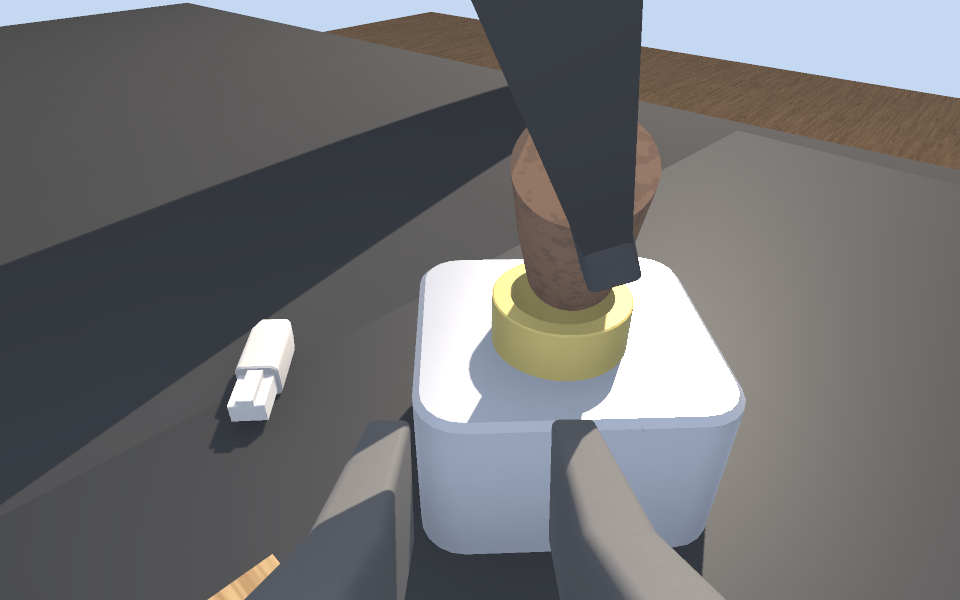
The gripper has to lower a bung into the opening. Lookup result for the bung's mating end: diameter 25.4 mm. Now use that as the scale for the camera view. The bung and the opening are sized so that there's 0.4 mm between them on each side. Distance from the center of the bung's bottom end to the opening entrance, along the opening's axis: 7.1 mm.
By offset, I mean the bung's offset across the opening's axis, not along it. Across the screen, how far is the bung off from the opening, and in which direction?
2 mm to the right
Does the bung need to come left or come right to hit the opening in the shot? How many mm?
Left, 2 mm
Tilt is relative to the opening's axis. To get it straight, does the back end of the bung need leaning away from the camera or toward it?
Away from the camera
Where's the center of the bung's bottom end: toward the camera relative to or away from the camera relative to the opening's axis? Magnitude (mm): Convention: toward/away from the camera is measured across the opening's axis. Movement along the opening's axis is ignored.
0 mm
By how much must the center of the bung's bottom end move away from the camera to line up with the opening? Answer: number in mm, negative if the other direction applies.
0
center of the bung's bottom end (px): [571, 269]
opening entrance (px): [562, 293]
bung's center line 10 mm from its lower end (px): [573, 250]
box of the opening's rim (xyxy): [510, 266, 615, 324]
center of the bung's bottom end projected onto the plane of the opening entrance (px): [568, 293]
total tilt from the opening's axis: 33°
